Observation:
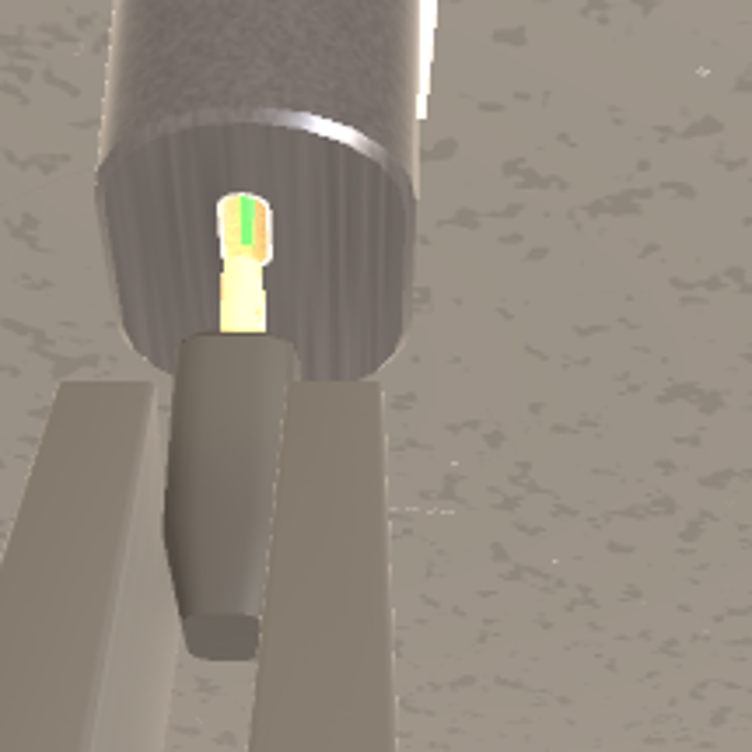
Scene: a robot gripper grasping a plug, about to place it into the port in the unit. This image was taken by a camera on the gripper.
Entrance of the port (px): (245, 231)
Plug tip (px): (245, 285)
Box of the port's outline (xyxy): [221, 196, 267, 264]
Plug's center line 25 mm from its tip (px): (227, 608)
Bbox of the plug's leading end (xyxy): [223, 253, 266, 316]
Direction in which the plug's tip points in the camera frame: [-0.01, -0.85, 0.52]
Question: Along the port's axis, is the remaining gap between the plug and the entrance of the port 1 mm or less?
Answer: No
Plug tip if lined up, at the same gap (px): (242, 275)
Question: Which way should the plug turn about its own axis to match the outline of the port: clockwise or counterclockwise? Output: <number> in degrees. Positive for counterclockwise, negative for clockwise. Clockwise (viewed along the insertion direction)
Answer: -3
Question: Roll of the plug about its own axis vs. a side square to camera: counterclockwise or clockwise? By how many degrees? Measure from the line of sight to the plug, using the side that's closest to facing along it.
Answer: Counterclockwise, 7°
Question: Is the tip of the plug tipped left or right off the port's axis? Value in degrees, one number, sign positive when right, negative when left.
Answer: 0
